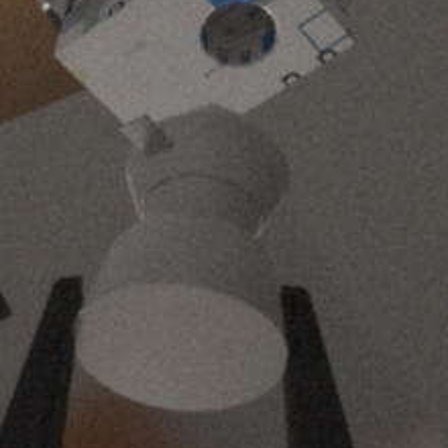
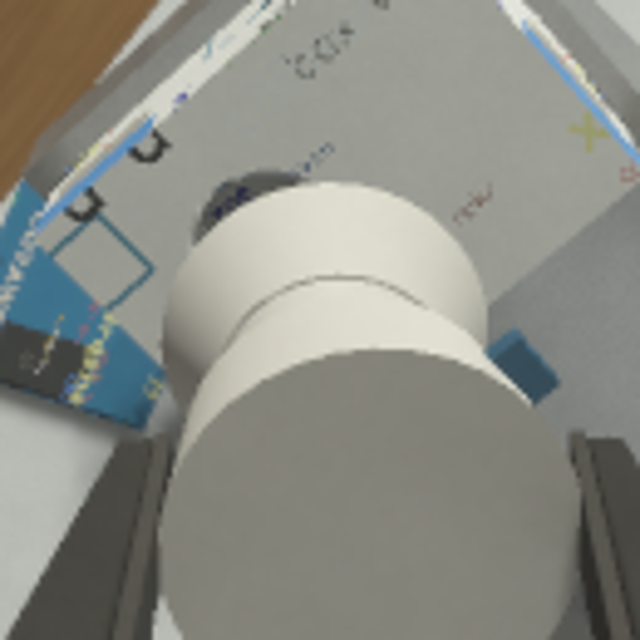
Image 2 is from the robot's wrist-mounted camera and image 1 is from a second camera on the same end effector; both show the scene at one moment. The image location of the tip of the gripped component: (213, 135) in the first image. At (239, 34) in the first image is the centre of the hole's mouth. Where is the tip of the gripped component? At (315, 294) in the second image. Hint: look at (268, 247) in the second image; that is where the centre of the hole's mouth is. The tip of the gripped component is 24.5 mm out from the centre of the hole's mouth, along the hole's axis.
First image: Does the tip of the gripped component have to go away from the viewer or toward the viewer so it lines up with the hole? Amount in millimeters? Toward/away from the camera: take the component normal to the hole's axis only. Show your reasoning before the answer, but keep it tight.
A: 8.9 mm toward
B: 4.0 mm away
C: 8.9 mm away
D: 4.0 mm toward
The first image: tip at (213, 135), hole at (239, 34)
The second image: tip at (315, 294), hole at (268, 247)
Let g be the gap along the axis, d the offset away from the first image's camera, and s the offset to the right in the first image
s ≈ -5.4 mm
In the first image it looks 16.6 mm out along the axis: 0.54 g + 0.84 d + 0.03 s = 16.6
In the second image it looks 3.3 mm out along the axis: 0.33 g - 0.91 d + 0.23 s = 3.3
Solving: g = 24.8 mm, d = 4.0 mm
Final answer: D
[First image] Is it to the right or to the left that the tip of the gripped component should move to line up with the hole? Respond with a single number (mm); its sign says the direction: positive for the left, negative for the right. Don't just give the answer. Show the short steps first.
Tip at (213, 135), hole at (239, 34)
Gap along the axis ≈ 24.5 mm
Pushed straight in, it lands at (211, 54)
Its miss has a component of 28.6 px to the left
Scale that way ≈ 5.32 px/mm
Offset = 28.6 / 5.32 = 5.4 mm
Final answer: -5.4
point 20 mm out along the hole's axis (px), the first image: (243, 98)
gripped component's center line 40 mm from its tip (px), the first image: (183, 321)
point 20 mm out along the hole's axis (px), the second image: (259, 326)
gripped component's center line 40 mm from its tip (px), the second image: (364, 509)
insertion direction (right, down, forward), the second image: [0.01, -0.44, 0.90]
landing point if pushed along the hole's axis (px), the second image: (320, 200)
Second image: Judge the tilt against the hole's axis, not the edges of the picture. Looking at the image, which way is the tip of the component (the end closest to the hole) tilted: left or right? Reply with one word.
left
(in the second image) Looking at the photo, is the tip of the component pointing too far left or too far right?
It's pointing too far left.
